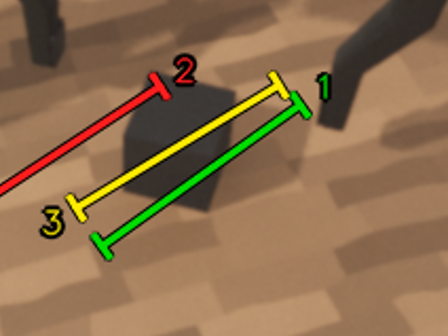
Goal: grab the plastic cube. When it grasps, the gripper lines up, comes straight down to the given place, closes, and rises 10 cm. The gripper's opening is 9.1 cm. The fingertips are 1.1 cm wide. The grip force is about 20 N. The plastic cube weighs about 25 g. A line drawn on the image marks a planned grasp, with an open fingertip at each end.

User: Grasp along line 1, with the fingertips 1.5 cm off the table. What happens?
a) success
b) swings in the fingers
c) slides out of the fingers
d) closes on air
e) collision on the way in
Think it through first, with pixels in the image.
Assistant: Open fingertips: (102, 246) and (300, 105)
Way in: clear.
The fingers overlap it by 1.5 cm from their tips.
They meet a corner or a slope.
That's too steep for friction to hold.
Answer: c
